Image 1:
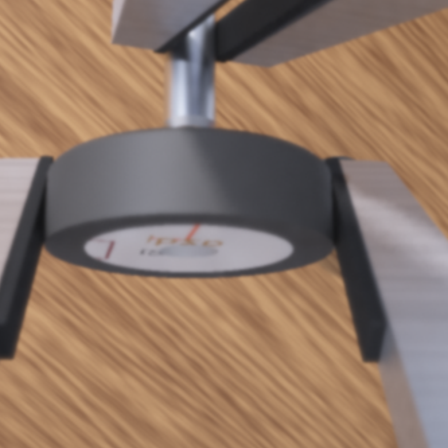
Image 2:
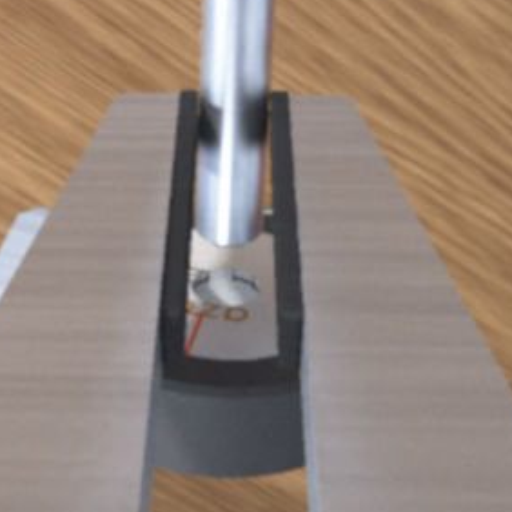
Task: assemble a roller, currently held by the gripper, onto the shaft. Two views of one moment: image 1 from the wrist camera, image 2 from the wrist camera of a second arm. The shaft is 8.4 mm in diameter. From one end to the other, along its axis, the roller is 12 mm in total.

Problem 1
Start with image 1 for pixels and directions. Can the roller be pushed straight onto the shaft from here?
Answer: Yes. It's lined up and straight, so slide it straight on.
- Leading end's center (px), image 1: [189, 176]
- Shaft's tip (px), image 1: [189, 132]
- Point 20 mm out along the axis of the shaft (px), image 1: [188, 257]
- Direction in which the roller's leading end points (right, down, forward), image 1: [0.01, -0.96, 0.30]
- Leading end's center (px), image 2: [225, 286]
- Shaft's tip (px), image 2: [228, 235]
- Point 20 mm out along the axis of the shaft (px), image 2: [222, 369]
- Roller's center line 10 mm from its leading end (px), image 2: [222, 352]
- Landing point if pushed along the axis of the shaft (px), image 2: [228, 235]
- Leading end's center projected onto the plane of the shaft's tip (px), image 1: [189, 132]
